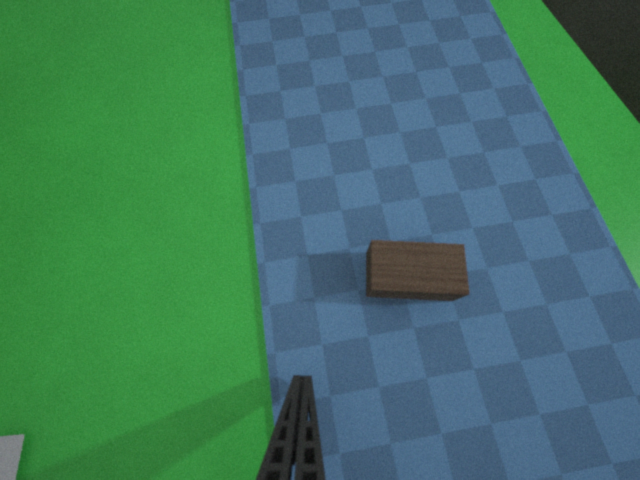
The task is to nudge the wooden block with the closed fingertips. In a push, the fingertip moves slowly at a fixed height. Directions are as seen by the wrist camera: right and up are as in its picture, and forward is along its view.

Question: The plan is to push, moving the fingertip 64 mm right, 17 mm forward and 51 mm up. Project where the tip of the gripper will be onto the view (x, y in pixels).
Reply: (422, 273)

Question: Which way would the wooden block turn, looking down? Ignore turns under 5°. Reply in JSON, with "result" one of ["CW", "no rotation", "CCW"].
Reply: {"result": "no rotation"}
